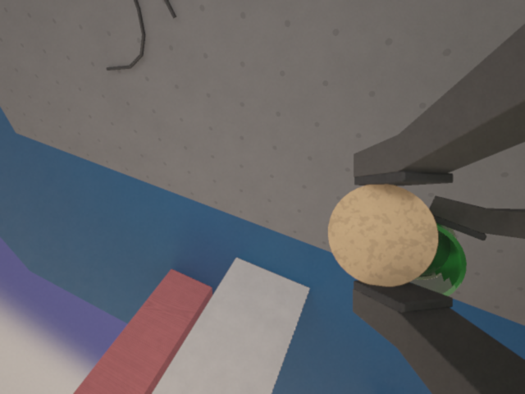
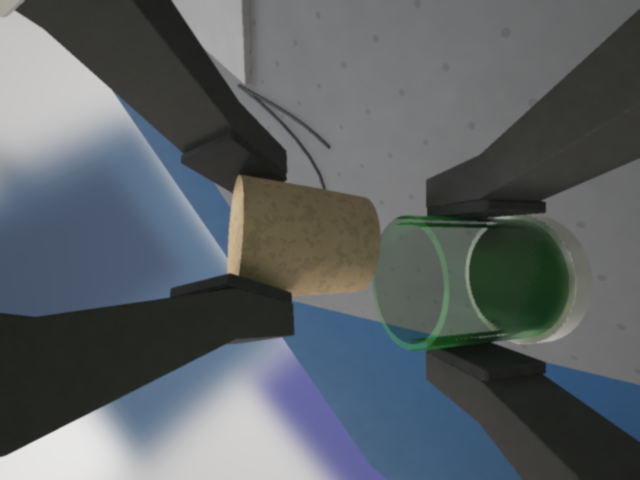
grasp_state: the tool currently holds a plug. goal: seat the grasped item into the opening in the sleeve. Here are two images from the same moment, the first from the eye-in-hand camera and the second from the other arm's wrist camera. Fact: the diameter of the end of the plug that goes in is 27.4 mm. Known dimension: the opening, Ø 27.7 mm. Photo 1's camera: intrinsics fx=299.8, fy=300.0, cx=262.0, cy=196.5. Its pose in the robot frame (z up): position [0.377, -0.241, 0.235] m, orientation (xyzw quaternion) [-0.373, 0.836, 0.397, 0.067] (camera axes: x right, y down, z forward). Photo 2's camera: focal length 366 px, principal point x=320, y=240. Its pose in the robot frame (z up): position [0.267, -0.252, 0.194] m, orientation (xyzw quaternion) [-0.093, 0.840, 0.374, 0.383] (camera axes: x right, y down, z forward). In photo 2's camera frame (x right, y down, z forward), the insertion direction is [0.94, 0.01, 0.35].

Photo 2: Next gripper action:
Swing the plug's back end 3.2 degrees toward the bottom of the picture, pivoting on its leading end. Shift the plug 9.6 mm toward the bottom of the picture and 14.4 mm to the near side. Then slide it straight in.
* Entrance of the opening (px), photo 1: x=418, y=261
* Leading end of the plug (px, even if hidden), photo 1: x=386, y=226
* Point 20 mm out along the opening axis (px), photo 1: x=419, y=276
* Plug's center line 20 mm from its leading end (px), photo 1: x=382, y=231
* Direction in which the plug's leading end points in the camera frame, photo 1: [0.44, 0.01, 0.90]
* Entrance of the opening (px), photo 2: x=403, y=282
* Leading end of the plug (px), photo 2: x=357, y=244
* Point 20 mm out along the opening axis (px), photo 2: x=323, y=285
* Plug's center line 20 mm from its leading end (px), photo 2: x=284, y=239
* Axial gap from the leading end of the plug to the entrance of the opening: 4.5 mm
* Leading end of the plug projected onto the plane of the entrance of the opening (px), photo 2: x=372, y=244
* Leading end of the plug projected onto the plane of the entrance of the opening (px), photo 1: x=387, y=224
